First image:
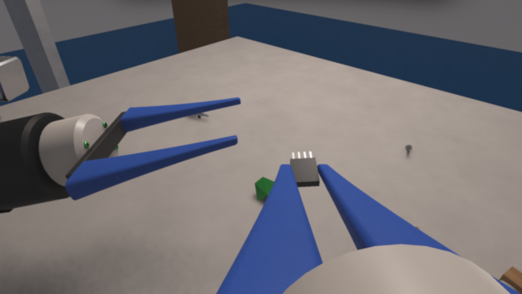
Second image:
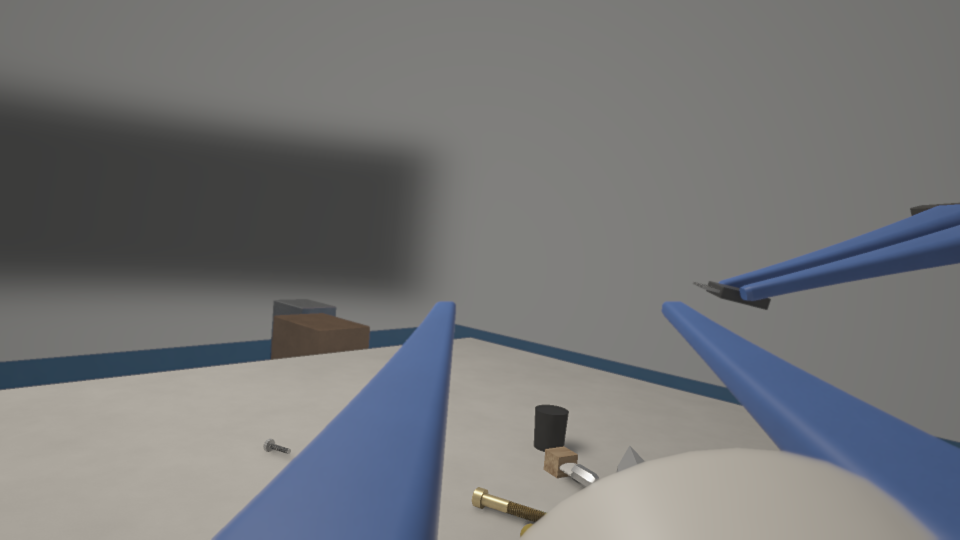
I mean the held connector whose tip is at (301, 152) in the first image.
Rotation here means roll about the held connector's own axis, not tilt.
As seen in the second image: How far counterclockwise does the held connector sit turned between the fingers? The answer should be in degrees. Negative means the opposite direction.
-5
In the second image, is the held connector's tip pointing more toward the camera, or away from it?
Toward
